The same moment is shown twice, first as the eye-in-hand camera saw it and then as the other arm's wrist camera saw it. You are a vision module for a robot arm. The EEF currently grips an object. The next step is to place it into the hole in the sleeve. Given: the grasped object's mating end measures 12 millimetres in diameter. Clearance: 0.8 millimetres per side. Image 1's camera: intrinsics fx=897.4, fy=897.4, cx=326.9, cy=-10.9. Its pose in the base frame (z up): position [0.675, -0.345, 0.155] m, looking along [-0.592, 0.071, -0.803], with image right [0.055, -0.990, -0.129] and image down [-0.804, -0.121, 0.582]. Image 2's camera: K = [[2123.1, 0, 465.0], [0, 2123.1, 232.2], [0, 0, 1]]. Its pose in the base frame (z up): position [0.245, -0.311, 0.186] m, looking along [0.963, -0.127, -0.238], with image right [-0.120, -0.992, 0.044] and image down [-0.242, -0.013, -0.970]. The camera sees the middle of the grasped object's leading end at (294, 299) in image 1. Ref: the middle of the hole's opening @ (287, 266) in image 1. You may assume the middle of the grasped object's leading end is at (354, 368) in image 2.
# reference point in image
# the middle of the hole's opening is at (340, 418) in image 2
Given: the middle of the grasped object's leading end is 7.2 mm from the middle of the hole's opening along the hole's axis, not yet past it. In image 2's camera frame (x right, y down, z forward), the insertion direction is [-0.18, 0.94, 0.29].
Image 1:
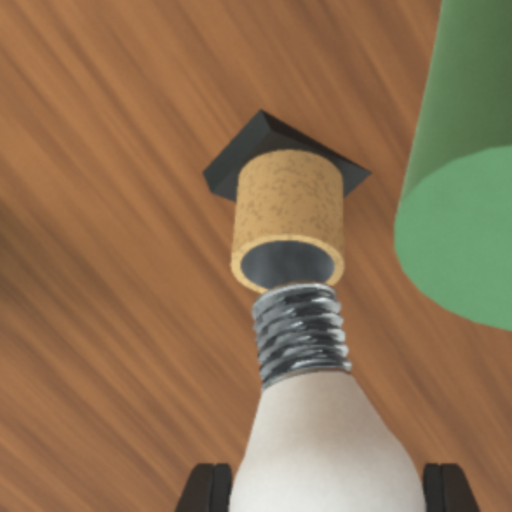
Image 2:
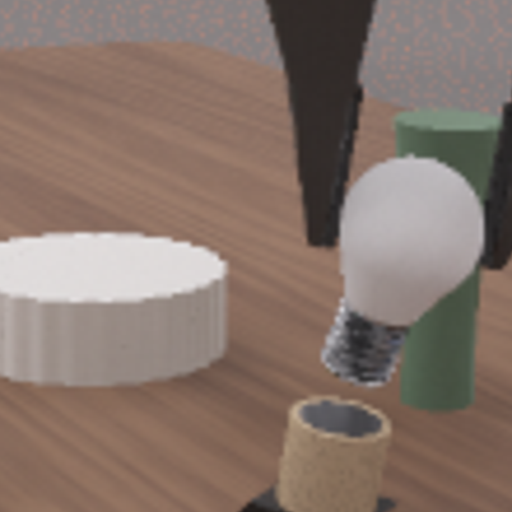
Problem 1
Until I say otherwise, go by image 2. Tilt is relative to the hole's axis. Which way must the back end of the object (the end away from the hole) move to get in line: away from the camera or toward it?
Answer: Away from the camera
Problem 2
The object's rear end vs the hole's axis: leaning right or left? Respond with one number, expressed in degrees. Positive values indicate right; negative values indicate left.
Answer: +11
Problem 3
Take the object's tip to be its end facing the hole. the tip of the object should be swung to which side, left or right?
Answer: right
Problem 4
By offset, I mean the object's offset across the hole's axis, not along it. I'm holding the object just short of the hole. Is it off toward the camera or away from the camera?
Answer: It's off away from the camera.
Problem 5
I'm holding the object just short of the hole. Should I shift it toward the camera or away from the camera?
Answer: I should shift it toward the camera.
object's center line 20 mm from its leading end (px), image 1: (318, 458)
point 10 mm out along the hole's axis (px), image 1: (285, 332)
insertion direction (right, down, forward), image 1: [0.00, -0.65, 0.76]
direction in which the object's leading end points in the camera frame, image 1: [-0.17, -0.73, 0.66]
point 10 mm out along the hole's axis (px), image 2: (351, 361)
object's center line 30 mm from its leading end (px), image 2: (420, 207)
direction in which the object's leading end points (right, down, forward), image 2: [-0.36, 0.86, 0.36]
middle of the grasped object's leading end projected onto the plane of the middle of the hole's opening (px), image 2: (346, 410)
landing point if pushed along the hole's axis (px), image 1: (296, 251)
